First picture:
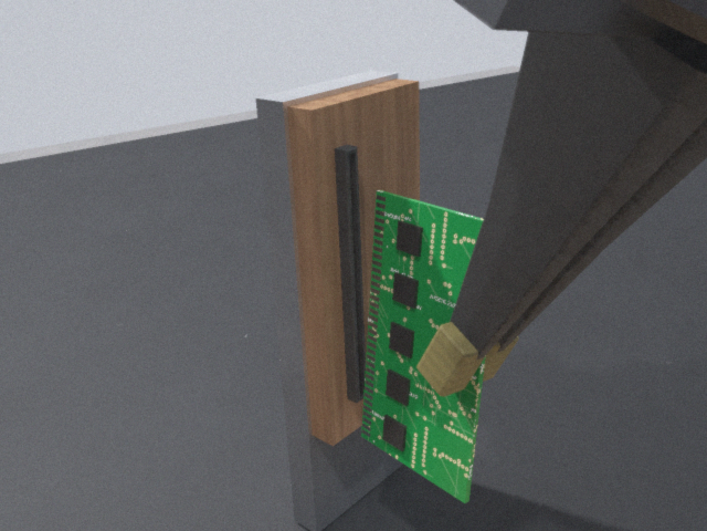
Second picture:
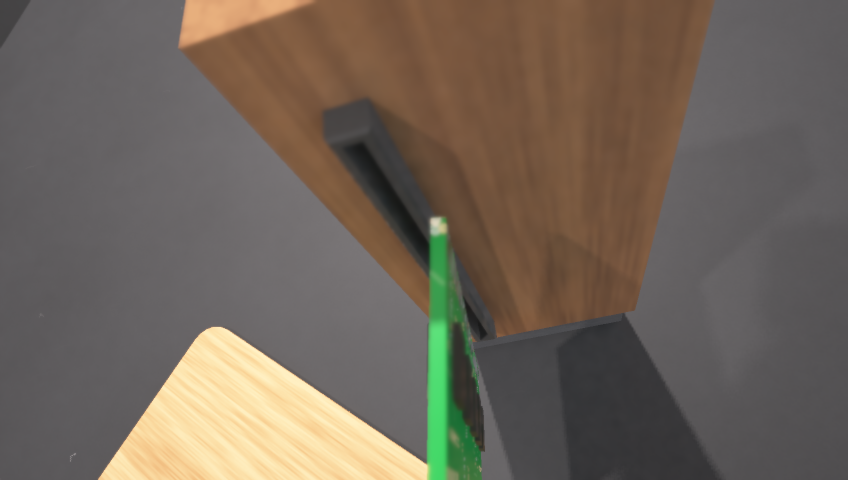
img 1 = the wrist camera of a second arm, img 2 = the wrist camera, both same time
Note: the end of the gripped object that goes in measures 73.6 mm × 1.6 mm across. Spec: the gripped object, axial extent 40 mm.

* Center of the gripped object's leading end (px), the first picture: (370, 319)
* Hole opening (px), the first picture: (357, 283)
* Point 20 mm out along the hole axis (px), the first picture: (415, 303)
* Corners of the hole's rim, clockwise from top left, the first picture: (349, 157), (355, 155), (364, 392), (360, 395)
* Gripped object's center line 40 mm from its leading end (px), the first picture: (480, 371)
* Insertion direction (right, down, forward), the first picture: [-0.74, -0.24, 0.63]
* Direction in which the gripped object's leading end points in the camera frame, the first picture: [-0.64, -0.26, 0.72]
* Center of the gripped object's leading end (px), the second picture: (463, 321)
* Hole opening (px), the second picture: (445, 280)
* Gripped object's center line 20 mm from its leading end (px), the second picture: (465, 447)
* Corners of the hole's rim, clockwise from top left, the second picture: (345, 152), (366, 146), (490, 337), (480, 339)
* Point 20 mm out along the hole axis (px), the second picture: (464, 411)
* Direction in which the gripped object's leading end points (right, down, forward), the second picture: [0.02, -0.89, 0.46]
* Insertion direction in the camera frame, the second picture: [-0.12, -0.87, 0.48]
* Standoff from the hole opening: 3.9 mm
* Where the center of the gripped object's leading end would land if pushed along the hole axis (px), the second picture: (460, 300)
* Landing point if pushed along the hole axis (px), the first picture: (359, 315)
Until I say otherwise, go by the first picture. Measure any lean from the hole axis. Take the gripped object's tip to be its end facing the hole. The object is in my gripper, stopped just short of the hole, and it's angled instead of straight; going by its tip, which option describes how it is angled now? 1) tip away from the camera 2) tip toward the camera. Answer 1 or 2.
1
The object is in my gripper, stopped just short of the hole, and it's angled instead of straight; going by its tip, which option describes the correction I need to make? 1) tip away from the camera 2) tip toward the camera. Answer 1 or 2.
2
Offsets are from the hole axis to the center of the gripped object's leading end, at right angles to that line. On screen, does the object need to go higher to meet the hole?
Yes
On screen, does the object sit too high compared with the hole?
No
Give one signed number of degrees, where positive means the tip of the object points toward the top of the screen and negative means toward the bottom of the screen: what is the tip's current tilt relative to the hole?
3
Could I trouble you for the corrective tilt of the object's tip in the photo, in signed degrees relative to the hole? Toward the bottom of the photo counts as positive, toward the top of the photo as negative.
+3°
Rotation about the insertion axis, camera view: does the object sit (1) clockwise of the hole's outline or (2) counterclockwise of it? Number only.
1
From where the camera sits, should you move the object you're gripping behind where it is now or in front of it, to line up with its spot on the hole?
In front
